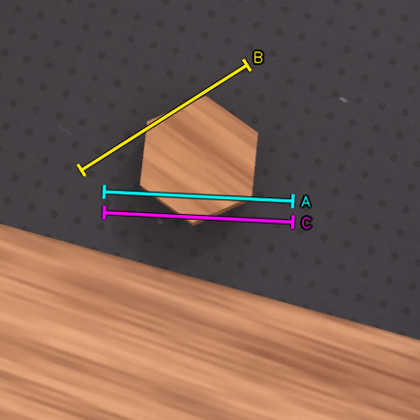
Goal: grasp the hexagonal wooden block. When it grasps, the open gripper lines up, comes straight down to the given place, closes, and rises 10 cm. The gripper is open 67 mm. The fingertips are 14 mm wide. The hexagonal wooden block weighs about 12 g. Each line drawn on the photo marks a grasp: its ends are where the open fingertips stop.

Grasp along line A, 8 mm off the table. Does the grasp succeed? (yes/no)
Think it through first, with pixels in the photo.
Open fingertips: [104, 191] and [292, 201]
Way in: clear.
The fingers overlap it by 7 mm from their tips.
Width at the pads: 38 mm
Once gripped, the pads press on it head-on.
Weight: about 12 g
Center of mass: [199, 162], 12 mm horizontally from the middle of where it's gripped
The pads can hold that.
Answer: yes
